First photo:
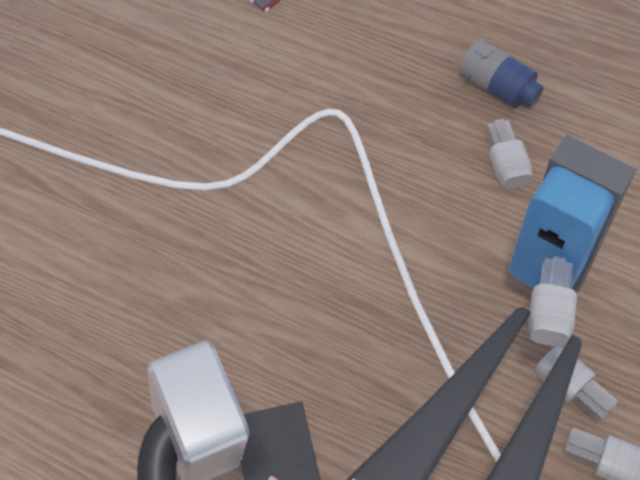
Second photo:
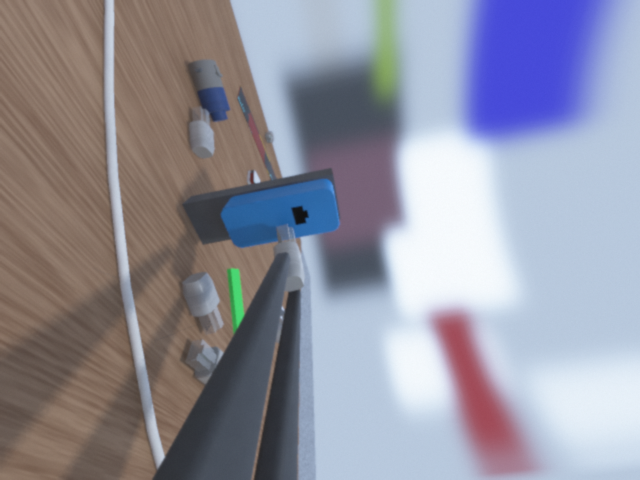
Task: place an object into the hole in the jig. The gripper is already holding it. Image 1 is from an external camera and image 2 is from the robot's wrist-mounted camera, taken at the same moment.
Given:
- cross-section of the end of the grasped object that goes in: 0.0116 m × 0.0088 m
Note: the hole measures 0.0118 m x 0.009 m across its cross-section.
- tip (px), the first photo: (557, 264)
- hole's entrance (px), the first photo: (551, 238)
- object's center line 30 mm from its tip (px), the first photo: (551, 324)
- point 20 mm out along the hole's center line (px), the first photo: (528, 273)
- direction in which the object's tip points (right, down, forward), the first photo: [0.22, -0.79, 0.57]
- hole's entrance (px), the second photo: (298, 215)
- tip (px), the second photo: (284, 231)
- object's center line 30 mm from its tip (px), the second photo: (290, 273)
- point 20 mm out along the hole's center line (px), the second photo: (297, 231)
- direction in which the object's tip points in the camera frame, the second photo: [-0.19, -0.76, 0.62]
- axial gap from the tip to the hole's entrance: 3.3 mm
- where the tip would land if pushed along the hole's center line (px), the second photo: (284, 228)
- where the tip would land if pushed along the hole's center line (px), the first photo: (560, 258)

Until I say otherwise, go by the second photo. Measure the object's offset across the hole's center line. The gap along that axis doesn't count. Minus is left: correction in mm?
7.3 mm

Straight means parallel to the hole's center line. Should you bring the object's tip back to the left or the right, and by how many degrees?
The right, 13°

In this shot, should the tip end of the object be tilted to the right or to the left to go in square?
It should be tilted to the right.

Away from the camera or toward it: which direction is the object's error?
Away from the camera.

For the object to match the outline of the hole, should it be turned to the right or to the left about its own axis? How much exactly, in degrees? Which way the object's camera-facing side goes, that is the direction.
0 degrees

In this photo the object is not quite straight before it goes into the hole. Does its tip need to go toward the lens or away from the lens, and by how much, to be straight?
Away from the lens, 18°

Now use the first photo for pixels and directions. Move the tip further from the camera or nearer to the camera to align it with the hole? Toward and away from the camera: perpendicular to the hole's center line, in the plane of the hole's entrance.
nearer

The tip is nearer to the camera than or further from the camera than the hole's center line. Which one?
further
